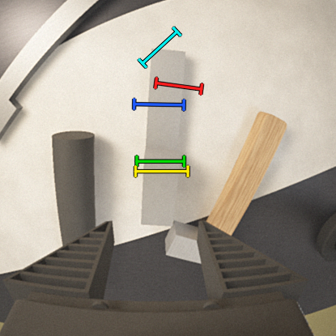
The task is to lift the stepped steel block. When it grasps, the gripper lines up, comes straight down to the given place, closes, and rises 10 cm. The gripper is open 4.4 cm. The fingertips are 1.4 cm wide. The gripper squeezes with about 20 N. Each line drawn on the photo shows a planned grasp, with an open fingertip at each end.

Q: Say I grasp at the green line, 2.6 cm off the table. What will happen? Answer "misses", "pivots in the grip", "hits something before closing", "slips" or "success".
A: success
